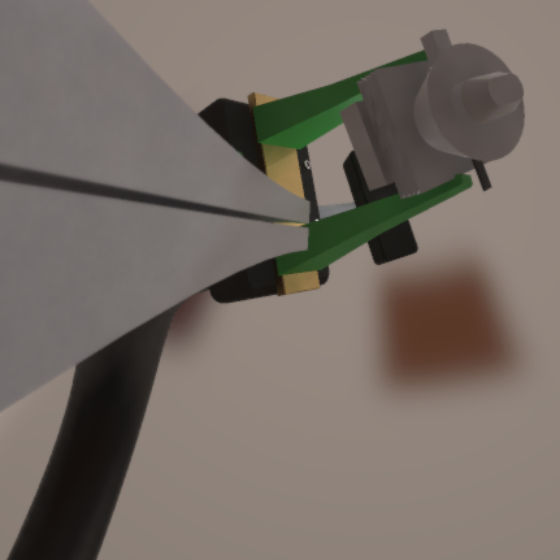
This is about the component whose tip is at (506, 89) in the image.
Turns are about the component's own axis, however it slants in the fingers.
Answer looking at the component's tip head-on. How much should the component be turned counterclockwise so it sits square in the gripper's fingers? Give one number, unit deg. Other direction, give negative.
-16
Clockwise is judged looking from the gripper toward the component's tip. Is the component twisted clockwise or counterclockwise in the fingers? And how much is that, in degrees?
16 degrees clockwise
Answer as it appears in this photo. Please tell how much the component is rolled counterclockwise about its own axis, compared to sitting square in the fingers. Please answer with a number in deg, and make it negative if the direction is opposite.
16
